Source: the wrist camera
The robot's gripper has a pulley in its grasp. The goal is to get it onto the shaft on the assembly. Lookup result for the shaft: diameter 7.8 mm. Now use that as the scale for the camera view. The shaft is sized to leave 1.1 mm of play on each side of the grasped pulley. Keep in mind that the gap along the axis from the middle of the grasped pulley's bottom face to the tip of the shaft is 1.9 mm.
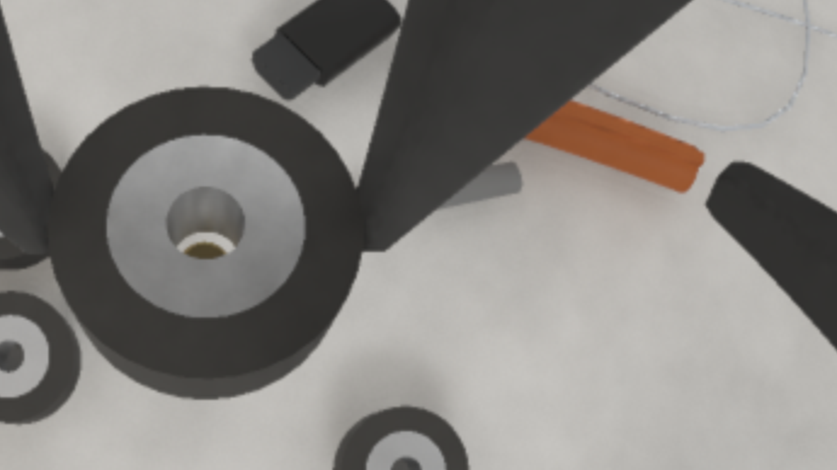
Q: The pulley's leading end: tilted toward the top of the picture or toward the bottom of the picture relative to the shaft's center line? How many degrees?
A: 5° down

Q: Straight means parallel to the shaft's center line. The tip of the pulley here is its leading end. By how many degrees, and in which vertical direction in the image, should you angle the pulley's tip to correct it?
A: 5° up

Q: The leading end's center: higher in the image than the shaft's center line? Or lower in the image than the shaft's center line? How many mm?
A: 0 mm

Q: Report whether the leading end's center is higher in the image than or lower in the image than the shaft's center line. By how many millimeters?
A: 0 mm

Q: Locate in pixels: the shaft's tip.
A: (204, 266)

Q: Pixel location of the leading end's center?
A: (205, 264)

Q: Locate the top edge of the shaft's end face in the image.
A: (204, 244)

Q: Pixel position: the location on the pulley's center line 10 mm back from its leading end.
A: (205, 239)

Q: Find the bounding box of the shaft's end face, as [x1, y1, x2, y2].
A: [181, 244, 227, 288]

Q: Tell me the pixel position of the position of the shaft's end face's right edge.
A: (227, 266)

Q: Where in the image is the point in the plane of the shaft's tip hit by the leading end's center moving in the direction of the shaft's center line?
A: (205, 267)

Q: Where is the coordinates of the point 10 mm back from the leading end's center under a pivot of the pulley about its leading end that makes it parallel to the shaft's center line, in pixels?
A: (205, 246)

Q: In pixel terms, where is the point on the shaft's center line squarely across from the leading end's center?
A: (204, 263)
